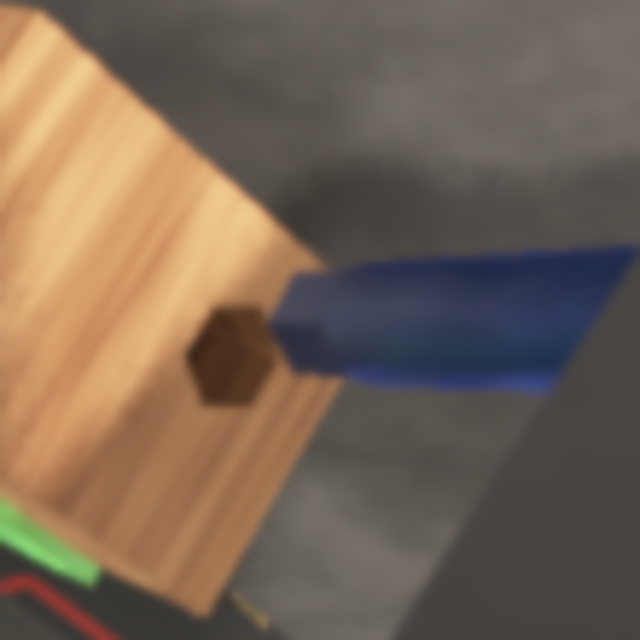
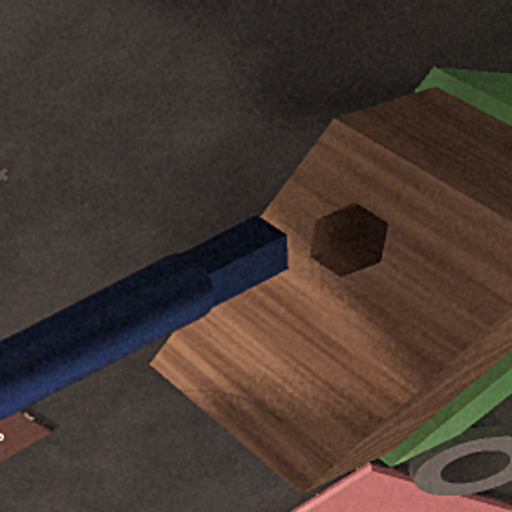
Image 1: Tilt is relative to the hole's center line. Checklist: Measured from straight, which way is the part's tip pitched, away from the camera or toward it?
The tip is pitched 14° away from the camera.
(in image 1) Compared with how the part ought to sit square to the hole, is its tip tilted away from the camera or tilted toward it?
Away from the camera
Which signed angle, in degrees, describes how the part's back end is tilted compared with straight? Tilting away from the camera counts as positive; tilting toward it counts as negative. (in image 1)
-14°
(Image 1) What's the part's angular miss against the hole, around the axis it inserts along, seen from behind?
2 degrees counterclockwise
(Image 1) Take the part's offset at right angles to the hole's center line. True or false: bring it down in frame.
True
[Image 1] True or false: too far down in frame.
False
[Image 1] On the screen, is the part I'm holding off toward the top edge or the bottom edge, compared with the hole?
top
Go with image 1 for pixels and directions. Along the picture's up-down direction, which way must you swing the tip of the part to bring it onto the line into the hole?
Upward
